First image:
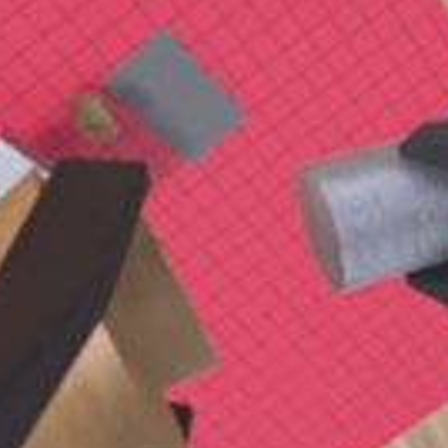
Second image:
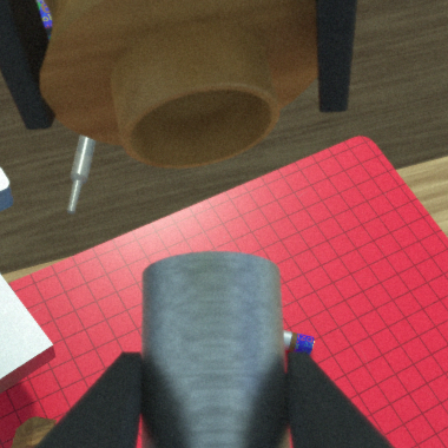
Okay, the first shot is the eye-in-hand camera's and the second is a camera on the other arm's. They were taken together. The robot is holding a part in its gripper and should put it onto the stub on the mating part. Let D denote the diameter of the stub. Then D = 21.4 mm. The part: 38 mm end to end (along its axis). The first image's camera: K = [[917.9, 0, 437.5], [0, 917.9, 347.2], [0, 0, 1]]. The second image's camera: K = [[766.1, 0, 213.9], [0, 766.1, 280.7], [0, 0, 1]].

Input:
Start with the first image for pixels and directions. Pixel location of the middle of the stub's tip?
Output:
x=318, y=229
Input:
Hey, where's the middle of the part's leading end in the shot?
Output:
x=182, y=287
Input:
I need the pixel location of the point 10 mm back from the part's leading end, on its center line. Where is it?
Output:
x=119, y=316
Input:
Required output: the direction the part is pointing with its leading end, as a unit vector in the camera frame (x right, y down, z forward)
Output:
[0.87, -0.45, 0.22]
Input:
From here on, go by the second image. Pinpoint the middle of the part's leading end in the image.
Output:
x=201, y=130
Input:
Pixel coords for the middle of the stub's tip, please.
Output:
x=211, y=275
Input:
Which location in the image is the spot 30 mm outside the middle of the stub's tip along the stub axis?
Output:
x=206, y=107
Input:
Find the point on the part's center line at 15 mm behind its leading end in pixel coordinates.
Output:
x=183, y=51
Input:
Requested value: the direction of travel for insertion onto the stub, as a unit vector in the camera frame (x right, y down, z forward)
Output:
[0.03, 0.95, -0.32]
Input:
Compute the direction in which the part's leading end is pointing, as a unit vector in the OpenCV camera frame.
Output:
[0.20, 0.93, -0.30]
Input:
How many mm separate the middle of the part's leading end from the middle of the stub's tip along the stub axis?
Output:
23.4 mm
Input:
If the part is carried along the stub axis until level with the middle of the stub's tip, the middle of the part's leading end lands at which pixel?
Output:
x=205, y=267
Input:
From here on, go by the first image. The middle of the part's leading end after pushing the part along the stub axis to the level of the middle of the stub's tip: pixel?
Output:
x=327, y=245
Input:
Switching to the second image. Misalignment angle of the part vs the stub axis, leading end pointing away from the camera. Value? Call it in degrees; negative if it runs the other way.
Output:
1.2
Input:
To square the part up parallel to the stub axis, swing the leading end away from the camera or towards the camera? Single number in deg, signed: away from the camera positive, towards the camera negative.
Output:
-1.2
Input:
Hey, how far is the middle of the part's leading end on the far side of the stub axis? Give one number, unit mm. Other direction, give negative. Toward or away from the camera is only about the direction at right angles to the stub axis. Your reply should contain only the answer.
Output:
-3.8
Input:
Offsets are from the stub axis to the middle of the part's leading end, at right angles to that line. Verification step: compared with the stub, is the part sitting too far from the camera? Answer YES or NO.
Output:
NO
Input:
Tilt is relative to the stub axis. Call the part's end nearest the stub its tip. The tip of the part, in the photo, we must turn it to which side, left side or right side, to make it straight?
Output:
left
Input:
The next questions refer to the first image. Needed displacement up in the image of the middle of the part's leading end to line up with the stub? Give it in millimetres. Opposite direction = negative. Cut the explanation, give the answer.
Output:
2.8
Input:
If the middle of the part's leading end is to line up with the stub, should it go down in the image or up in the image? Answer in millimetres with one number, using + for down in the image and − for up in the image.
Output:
-2.8
